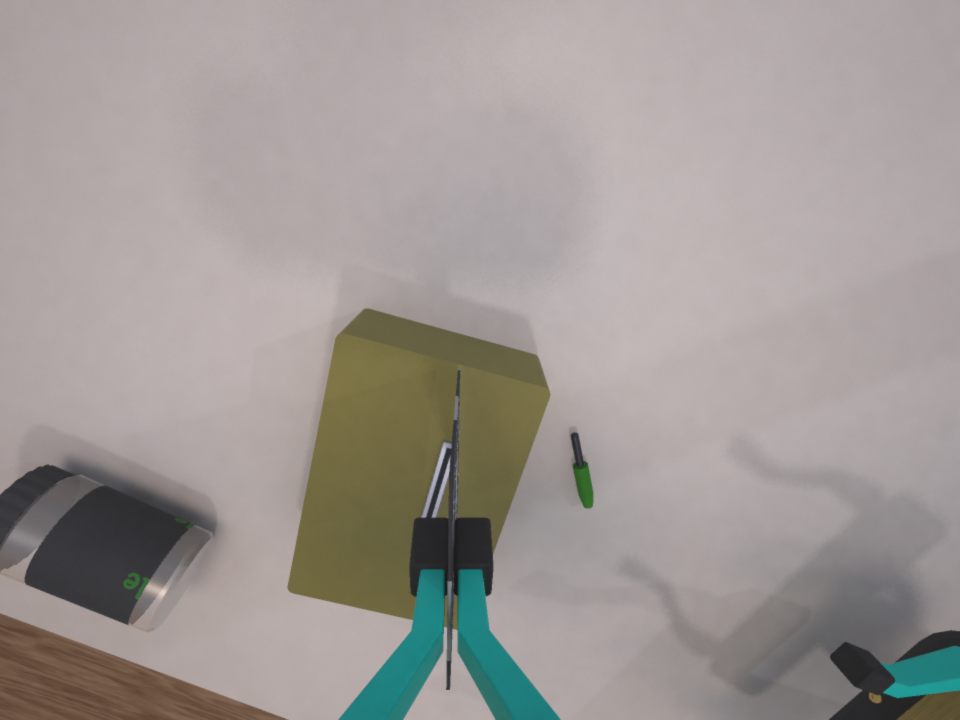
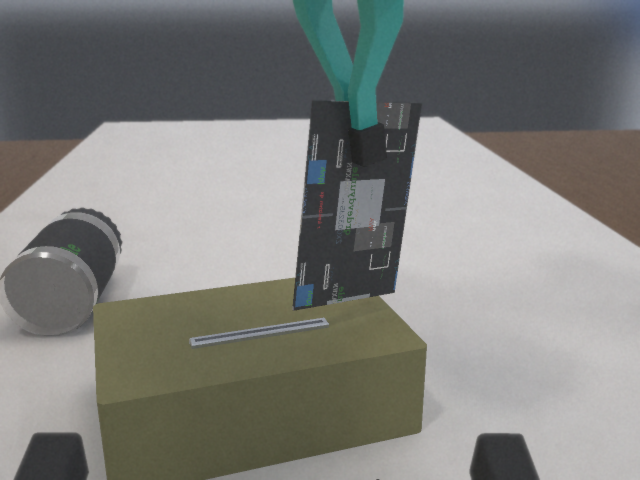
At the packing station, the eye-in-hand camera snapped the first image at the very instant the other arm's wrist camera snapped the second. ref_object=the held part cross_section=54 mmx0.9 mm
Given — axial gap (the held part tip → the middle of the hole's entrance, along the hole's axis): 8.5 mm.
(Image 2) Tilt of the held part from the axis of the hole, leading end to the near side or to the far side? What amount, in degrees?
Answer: near side, 2°
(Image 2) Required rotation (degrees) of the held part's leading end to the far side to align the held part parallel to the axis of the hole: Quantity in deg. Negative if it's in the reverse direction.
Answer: 2
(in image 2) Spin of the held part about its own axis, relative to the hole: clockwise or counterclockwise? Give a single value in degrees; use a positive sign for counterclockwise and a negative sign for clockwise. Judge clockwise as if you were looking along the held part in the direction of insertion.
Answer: 14
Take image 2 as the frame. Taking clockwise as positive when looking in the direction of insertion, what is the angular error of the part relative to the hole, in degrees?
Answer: -14°
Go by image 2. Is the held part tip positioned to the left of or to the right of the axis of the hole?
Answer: right
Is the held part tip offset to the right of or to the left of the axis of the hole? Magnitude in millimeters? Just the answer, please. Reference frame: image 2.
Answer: right, 37 mm
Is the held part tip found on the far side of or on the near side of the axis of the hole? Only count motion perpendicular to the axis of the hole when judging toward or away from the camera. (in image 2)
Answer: far side
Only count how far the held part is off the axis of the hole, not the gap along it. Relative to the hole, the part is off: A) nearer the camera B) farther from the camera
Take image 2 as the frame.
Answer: B
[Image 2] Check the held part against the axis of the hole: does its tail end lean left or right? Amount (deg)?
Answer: right, 6°
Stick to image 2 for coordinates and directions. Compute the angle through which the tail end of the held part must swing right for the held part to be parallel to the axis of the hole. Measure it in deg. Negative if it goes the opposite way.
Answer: -6
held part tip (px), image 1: (458, 437)
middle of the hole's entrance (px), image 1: (432, 503)
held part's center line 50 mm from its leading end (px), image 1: (454, 503)
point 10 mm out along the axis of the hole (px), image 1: (430, 518)
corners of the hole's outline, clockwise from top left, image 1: (446, 447), (452, 449), (420, 555), (415, 554)
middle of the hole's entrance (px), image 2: (260, 330)
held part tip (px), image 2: (345, 301)
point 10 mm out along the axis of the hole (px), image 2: (260, 309)
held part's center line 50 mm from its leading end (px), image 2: (359, 189)
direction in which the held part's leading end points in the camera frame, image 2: [-0.10, 0.95, 0.31]
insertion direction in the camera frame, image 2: [0.00, 0.94, 0.34]
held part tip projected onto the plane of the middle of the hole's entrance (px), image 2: (345, 318)
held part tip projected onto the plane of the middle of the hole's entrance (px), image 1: (459, 427)
